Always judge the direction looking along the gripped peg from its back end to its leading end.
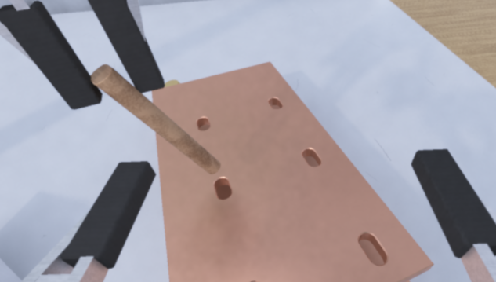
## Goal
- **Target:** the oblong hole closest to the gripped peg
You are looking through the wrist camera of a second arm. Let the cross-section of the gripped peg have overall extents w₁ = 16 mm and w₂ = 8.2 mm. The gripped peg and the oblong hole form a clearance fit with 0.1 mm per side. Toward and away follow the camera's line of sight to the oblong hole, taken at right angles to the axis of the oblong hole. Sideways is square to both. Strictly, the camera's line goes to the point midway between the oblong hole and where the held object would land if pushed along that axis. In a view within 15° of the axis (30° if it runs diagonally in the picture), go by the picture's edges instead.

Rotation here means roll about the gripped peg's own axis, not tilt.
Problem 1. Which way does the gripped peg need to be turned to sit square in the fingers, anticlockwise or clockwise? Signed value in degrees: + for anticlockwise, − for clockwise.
-23
